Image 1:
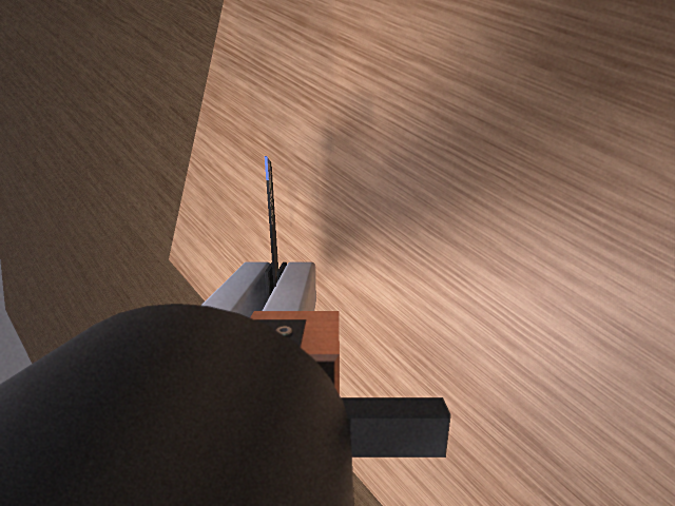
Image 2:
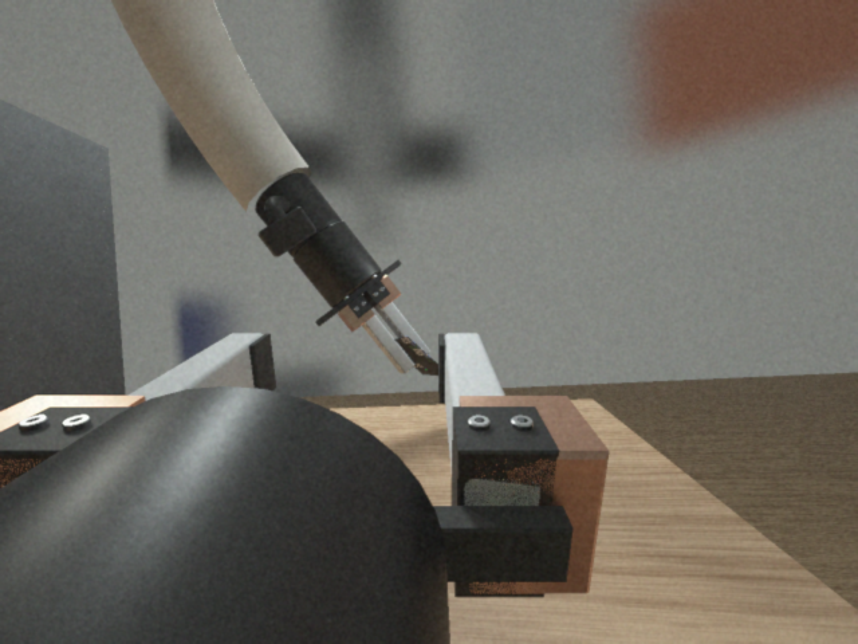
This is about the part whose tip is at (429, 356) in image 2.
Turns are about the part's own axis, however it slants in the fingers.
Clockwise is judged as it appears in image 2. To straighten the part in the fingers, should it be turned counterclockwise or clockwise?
clockwise

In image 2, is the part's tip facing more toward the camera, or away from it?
toward
